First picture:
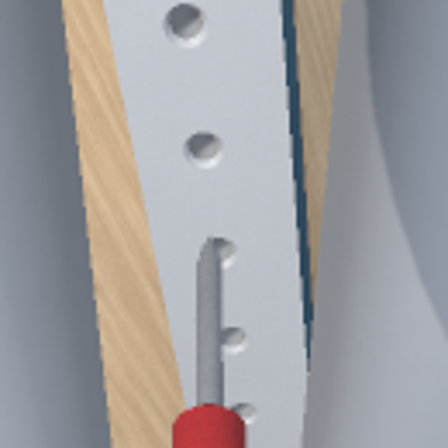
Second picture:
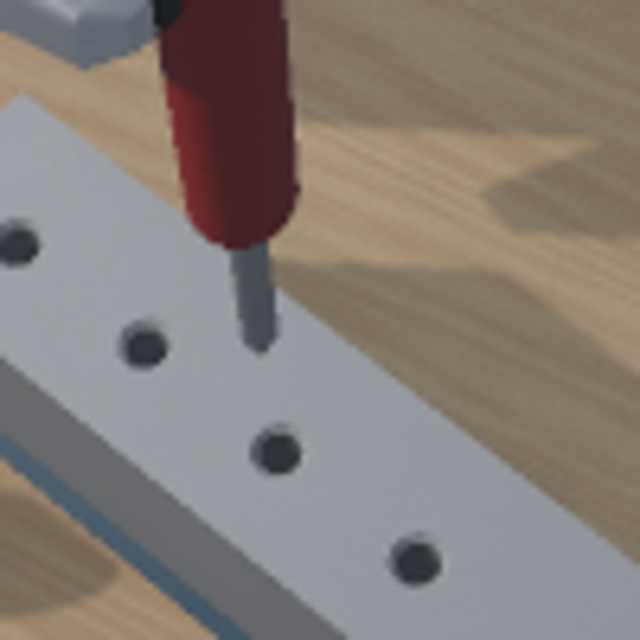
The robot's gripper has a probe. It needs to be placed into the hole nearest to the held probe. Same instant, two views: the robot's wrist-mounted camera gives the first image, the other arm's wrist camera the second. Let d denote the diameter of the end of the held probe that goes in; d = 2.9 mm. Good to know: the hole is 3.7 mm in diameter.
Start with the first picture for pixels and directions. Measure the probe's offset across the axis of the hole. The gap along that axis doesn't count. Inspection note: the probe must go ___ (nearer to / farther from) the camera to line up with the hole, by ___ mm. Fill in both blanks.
Farther from, 1.1 mm
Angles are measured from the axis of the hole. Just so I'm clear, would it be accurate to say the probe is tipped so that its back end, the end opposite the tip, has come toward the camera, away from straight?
No
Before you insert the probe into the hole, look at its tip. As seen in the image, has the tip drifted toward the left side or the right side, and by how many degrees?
The right side, 2 degrees
